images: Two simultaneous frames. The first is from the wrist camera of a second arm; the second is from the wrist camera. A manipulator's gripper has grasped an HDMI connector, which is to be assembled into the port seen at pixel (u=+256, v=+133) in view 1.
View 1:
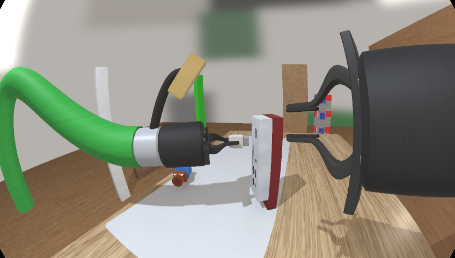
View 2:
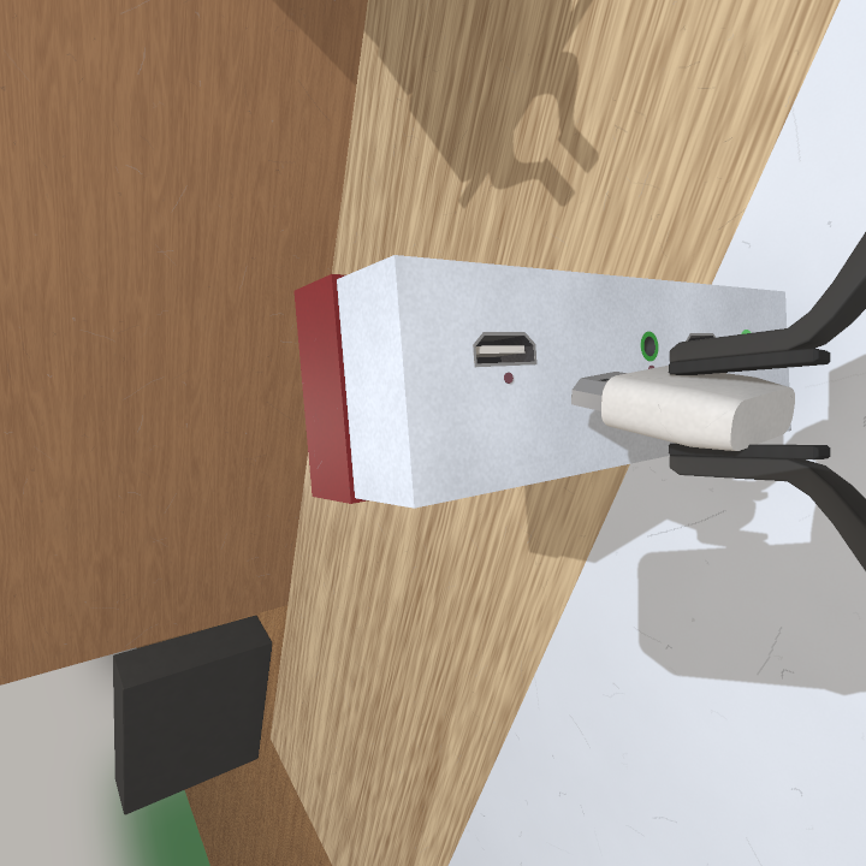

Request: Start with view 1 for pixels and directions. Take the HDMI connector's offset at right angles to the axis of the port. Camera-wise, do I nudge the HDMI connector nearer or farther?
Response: nearer
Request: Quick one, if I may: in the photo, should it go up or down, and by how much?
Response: Up, 10.9 mm
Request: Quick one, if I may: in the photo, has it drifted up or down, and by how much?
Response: Down, 10.9 mm
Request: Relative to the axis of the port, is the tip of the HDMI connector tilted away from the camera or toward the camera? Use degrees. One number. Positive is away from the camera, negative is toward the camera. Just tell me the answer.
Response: -11
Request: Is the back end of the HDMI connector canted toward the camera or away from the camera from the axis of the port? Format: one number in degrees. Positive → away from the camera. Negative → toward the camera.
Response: 11
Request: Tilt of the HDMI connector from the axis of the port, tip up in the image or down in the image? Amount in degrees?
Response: Down, 5 degrees
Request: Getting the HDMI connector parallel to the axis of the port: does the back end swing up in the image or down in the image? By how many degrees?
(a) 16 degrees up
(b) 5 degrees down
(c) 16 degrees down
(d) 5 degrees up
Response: b
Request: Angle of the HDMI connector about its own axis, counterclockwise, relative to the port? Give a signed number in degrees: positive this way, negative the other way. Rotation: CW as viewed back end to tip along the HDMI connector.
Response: 5
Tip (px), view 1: (248, 141)
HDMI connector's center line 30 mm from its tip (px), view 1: (229, 141)
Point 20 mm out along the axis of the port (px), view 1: (242, 134)
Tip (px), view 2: (596, 386)
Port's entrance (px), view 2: (505, 349)
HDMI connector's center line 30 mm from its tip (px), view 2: (760, 417)
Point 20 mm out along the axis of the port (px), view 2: (595, 334)
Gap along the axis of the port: 0.89 cm
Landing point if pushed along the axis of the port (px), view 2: (559, 389)
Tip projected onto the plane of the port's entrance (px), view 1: (254, 140)
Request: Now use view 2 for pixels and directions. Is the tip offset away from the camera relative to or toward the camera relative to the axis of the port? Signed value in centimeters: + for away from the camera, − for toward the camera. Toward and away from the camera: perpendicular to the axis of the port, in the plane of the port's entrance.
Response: 1.34
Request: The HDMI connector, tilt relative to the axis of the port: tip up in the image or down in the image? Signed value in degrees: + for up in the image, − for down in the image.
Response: 12
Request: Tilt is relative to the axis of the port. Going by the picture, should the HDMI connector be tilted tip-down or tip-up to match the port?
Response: tip-down
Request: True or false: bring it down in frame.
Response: False
